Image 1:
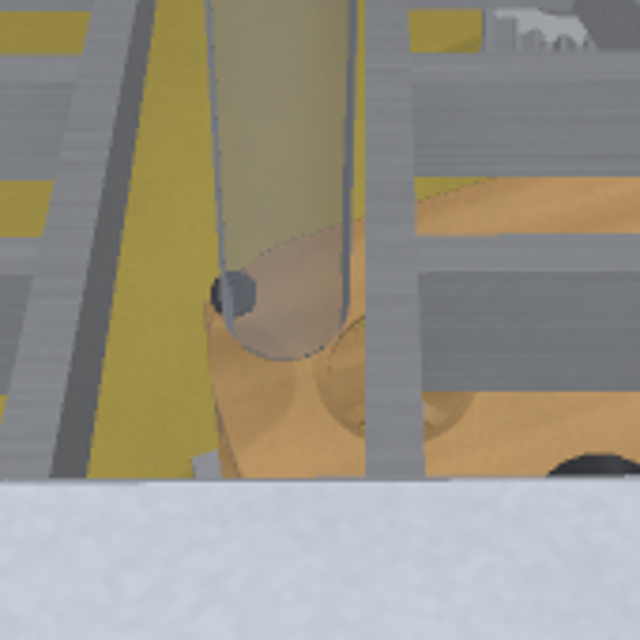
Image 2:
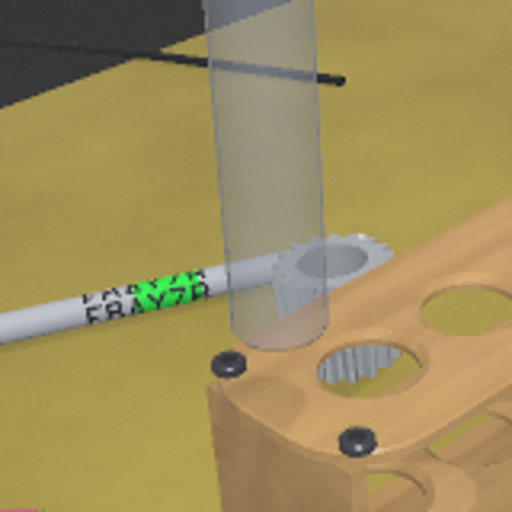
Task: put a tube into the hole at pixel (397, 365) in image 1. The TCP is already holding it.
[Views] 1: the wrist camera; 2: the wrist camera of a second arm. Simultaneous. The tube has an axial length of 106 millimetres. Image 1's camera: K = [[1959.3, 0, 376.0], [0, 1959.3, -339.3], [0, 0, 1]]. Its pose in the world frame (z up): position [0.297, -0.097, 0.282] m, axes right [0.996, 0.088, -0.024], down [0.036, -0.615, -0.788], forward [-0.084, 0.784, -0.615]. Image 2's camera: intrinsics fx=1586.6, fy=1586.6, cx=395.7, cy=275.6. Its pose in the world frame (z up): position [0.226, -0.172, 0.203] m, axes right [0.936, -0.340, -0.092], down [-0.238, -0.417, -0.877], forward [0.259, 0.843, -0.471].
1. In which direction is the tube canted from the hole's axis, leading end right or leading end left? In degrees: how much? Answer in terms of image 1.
Left, 1 degree

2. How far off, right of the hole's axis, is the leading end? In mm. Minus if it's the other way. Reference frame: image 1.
-12.9

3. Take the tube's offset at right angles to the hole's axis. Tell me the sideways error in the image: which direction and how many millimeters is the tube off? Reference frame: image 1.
Left, 12.9 mm

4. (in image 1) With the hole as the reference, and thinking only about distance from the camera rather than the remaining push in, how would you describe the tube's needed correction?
Closer to the camera

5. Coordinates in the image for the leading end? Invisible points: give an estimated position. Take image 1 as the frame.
(285, 305)

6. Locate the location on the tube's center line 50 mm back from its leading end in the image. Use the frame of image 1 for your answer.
(281, 42)

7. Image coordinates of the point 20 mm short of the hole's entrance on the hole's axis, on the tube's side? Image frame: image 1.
(398, 275)

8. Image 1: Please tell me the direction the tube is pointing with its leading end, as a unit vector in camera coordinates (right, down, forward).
[-0.02, 0.74, 0.67]

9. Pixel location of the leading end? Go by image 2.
(280, 327)

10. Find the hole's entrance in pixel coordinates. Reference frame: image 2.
(367, 362)

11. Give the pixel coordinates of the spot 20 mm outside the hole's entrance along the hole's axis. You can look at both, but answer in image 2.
(361, 252)

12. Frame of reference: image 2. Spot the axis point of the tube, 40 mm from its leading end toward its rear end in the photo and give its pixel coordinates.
(264, 85)

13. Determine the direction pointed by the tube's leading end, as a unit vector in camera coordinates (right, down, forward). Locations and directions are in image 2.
[0.02, 0.86, 0.51]

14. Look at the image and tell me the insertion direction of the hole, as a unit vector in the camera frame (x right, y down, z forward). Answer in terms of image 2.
[0.04, 0.85, 0.52]

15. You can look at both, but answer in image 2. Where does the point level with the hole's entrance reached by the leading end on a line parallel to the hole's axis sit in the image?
(284, 376)

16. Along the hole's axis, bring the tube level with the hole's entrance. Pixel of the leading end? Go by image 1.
(288, 345)
